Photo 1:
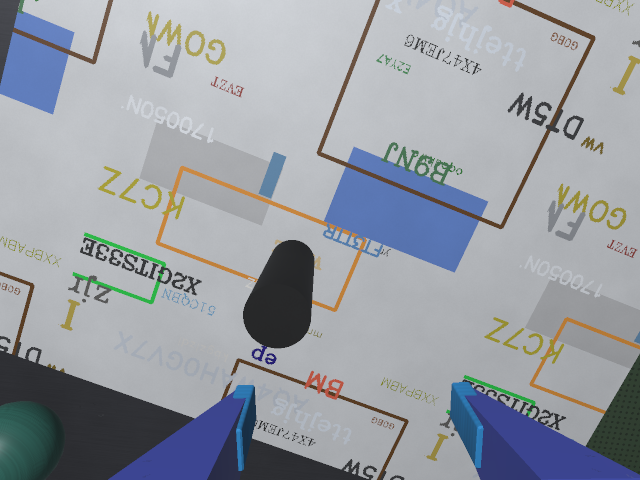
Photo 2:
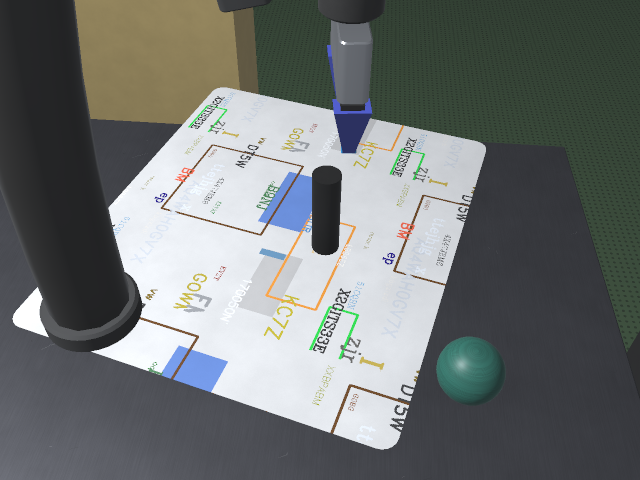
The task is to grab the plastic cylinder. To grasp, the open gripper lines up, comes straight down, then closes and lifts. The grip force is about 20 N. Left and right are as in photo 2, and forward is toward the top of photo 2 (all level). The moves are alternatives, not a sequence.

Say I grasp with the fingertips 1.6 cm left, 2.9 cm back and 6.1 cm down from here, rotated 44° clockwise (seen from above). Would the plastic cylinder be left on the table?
No.

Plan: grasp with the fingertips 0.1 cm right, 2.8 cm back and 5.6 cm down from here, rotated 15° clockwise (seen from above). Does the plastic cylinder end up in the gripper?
No.

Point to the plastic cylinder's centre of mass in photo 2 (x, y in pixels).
(326, 211)

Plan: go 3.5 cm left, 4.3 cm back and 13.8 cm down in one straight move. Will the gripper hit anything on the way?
Yes

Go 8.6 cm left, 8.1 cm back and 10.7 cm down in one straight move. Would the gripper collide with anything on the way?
No

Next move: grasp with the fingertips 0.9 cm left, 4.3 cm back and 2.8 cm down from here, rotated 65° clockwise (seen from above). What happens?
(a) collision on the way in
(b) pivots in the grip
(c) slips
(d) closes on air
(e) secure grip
d
